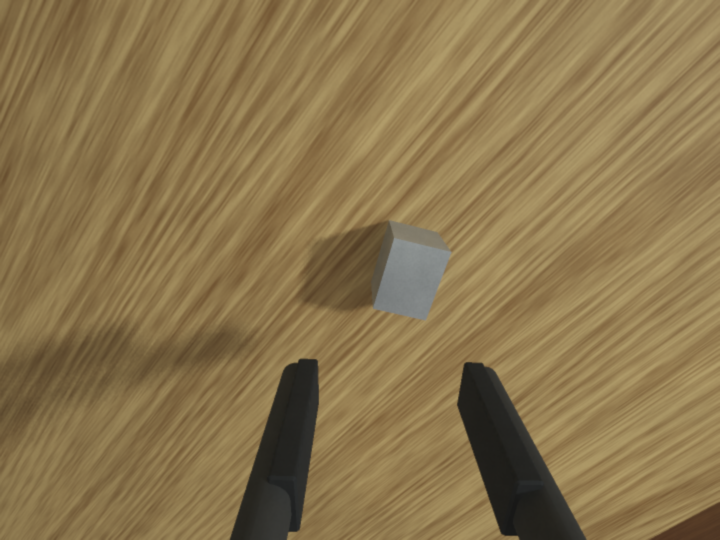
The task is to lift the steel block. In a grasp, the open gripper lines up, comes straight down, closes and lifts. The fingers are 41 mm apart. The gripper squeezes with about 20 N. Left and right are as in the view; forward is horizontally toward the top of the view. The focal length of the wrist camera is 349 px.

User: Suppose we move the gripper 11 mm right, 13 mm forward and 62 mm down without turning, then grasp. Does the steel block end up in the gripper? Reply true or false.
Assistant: true

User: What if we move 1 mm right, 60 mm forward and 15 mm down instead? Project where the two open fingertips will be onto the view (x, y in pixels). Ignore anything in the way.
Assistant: [317, 161] and [472, 165]
